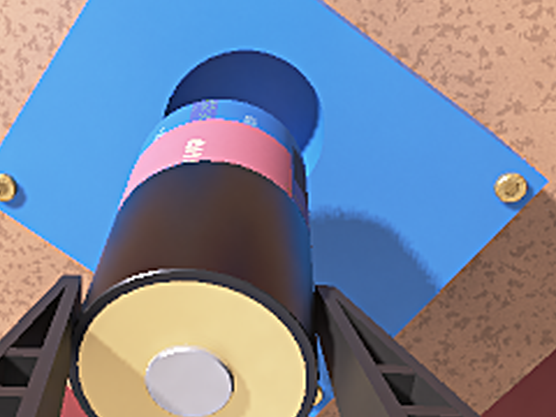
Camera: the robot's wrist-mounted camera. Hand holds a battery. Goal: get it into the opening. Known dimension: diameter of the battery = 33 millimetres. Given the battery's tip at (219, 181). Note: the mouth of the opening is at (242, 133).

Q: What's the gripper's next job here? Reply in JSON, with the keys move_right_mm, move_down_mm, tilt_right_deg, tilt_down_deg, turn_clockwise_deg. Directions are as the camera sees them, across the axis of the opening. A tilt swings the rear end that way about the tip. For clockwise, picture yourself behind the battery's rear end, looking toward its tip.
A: {"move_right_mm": 4.0, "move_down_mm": -5.1, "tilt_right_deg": 2, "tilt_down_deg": -7, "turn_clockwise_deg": 0}
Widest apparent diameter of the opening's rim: 164 px
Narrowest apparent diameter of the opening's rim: 158 px
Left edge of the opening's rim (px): (162, 131)
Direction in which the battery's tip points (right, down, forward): [0.15, -0.54, 0.83]
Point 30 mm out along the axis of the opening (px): (241, 175)
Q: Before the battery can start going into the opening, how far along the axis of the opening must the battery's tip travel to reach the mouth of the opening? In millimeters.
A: Hard to tell from nearly end-on: about 3 to 21 mm. A look from the side would settle it.
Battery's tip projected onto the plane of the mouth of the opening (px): (222, 156)
